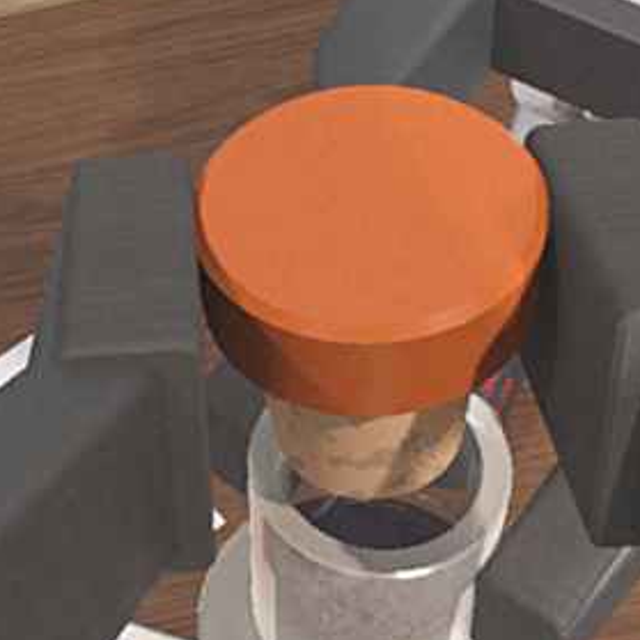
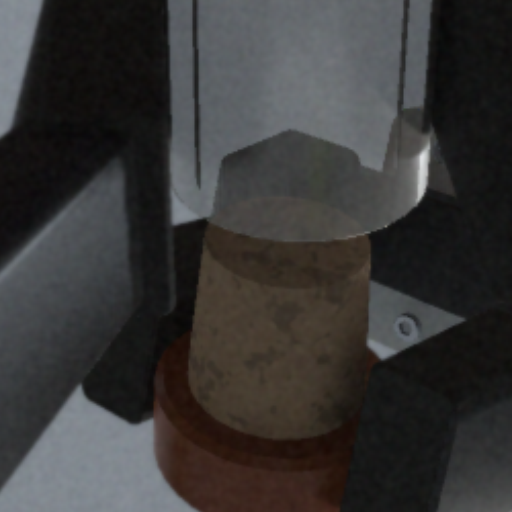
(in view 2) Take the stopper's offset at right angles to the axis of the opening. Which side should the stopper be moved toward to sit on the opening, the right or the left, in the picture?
right
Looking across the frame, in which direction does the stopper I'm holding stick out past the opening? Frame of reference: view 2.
To the left.
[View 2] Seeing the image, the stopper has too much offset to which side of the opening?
The left
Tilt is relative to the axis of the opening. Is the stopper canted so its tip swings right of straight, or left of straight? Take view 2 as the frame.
Right
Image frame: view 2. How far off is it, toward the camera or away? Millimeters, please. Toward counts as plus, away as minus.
-2.1 mm
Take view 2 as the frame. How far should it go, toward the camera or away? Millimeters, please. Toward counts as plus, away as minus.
+2.1 mm
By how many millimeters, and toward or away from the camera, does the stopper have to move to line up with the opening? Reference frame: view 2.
2.1 mm toward the camera.
